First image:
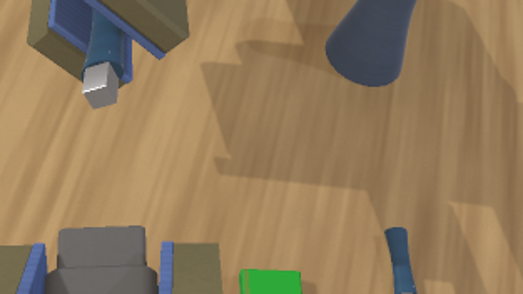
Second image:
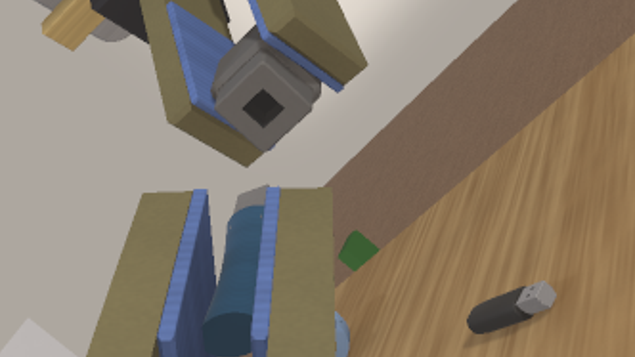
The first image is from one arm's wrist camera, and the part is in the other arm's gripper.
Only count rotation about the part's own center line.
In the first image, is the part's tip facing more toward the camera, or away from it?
Toward
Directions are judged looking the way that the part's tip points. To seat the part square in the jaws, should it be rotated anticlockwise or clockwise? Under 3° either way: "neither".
Clockwise
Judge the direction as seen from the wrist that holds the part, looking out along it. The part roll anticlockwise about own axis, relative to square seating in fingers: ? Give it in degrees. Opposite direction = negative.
21.7
